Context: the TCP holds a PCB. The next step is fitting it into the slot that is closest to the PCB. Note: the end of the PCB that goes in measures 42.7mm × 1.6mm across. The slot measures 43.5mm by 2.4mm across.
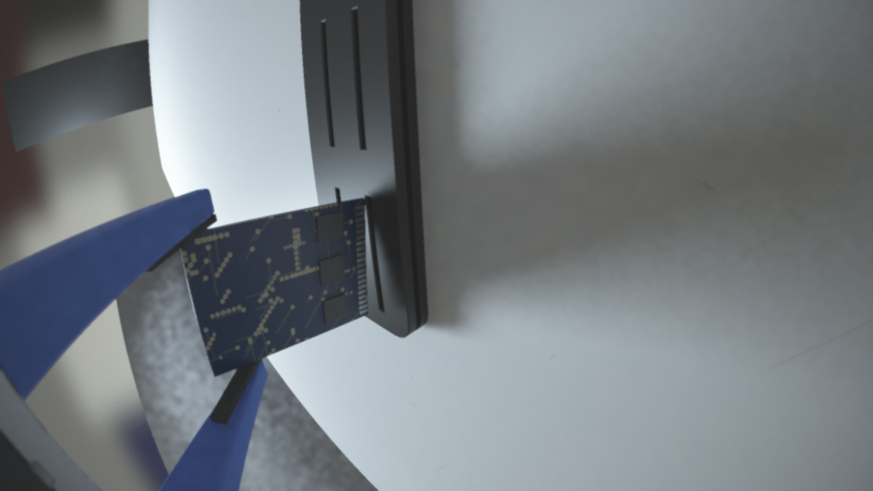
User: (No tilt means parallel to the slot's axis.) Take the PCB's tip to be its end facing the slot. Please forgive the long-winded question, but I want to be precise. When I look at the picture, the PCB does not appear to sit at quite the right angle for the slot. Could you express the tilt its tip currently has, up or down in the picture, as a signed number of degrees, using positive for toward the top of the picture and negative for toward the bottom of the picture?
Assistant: -6°
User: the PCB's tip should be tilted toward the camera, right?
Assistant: yes
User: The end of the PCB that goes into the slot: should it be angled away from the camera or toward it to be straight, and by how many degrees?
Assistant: Toward the camera, 4°
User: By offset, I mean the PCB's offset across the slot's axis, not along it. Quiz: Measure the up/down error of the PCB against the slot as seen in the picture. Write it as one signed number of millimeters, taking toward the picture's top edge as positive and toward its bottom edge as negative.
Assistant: +1 mm
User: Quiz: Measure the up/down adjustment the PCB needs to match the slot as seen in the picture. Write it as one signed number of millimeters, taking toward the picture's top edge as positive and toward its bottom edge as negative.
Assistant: -1 mm
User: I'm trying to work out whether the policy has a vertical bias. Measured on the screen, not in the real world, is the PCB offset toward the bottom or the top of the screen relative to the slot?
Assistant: Top
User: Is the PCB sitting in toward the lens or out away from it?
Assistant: out
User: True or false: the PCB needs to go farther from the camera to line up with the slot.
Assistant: False
